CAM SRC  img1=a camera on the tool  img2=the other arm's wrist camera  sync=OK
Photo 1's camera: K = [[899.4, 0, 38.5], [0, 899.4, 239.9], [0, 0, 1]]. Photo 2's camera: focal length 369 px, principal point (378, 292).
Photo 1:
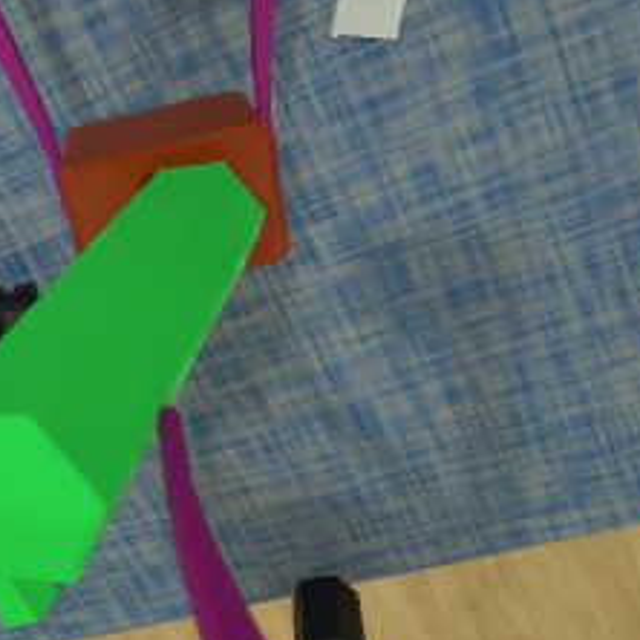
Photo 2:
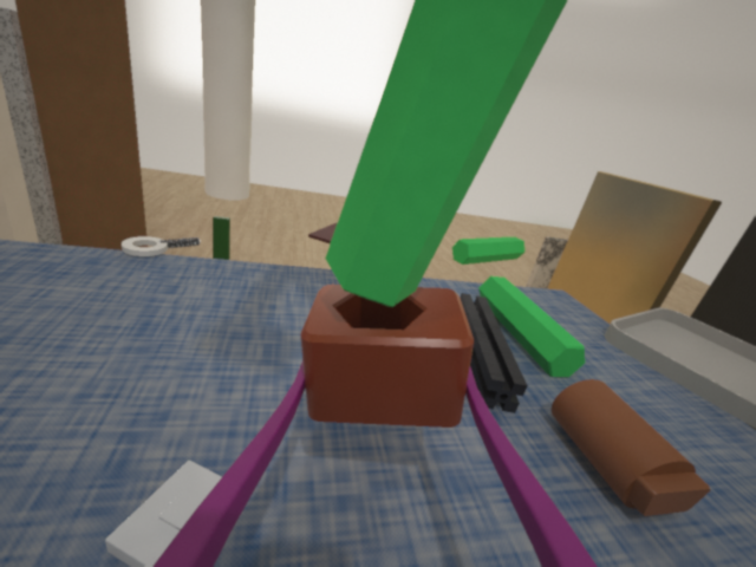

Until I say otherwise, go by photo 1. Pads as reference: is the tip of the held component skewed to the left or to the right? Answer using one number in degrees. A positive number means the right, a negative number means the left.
21
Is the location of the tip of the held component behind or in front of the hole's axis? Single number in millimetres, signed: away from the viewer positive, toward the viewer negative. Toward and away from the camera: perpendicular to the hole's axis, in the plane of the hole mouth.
-4.9
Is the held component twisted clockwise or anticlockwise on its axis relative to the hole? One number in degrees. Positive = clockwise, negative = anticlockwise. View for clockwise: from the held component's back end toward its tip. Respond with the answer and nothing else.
-1
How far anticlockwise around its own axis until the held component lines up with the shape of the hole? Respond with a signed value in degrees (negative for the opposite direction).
-1
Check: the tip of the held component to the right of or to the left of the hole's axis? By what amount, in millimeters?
right, 3.5 mm
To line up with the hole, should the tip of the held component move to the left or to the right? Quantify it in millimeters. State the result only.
left, 3.5 mm
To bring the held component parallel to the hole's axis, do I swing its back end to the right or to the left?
right
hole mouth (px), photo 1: (188, 218)
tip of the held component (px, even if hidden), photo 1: (203, 216)
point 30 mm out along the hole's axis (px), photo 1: (203, 271)
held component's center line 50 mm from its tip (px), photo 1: (136, 311)
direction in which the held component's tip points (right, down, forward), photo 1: [0.40, -0.37, 0.84]
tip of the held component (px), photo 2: (369, 278)
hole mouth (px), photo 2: (379, 306)
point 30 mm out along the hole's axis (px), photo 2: (381, 218)
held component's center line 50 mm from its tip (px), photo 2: (442, 110)
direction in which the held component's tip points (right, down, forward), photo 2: [-0.36, 0.78, 0.51]
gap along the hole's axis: 12.7 mm
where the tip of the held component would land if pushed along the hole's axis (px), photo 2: (369, 314)
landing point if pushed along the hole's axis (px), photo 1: (196, 196)
